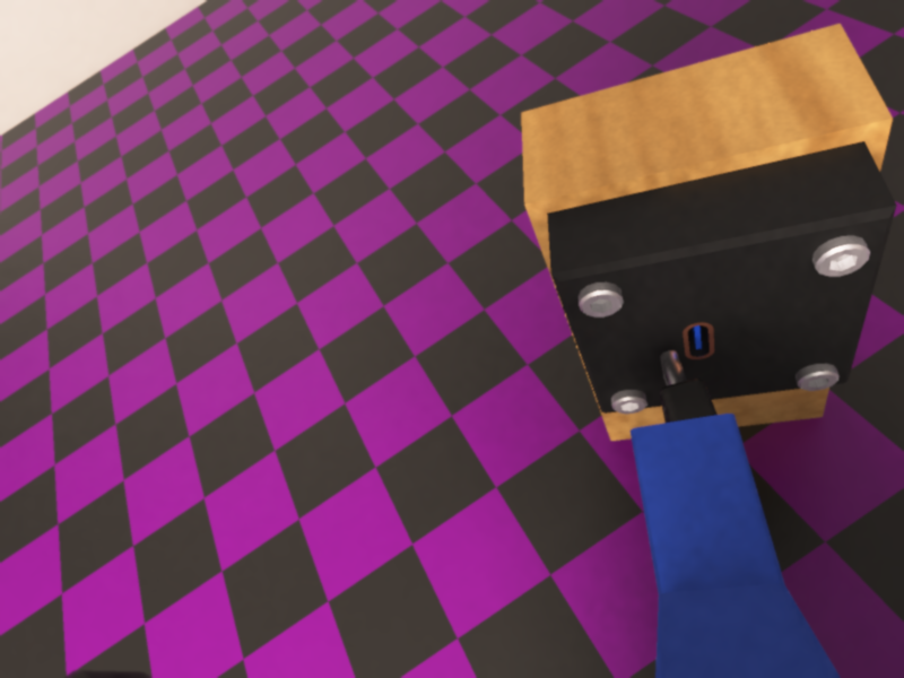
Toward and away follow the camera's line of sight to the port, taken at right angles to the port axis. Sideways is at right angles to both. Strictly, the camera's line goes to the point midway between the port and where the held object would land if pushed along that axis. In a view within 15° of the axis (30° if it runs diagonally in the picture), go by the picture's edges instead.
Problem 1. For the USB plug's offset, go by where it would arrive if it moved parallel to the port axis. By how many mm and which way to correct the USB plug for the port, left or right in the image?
4.7 mm right
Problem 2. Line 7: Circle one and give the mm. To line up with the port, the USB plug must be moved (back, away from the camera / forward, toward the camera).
Forward, toward the camera, 2.9 mm
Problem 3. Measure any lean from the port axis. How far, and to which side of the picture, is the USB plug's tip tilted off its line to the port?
8° to the left
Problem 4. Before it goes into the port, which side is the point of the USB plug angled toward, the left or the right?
It's angled toward the left.
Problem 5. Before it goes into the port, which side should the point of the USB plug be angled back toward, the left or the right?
It should be angled back toward the right.
